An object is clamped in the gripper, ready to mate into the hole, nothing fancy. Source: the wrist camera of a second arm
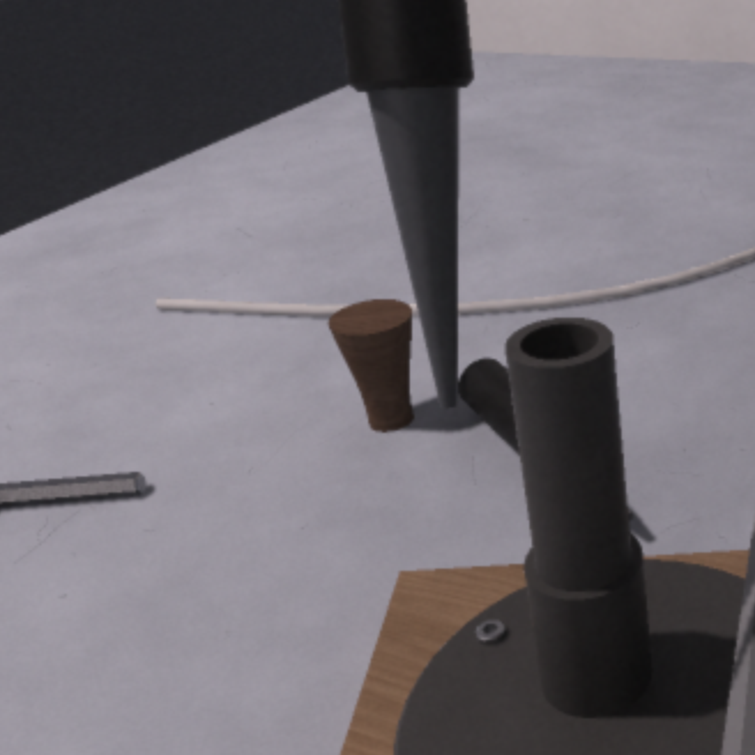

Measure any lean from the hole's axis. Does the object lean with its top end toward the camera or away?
away
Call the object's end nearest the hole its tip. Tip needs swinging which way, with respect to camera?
Away from the camera.
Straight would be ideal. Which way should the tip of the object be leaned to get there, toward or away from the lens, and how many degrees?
Away from the lens, 15°
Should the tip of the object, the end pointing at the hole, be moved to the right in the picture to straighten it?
Yes
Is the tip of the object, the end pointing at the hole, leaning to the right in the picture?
No
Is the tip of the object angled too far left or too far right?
Too far left
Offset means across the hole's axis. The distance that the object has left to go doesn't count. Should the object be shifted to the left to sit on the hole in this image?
No
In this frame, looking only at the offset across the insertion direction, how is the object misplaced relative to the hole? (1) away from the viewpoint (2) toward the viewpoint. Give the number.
2
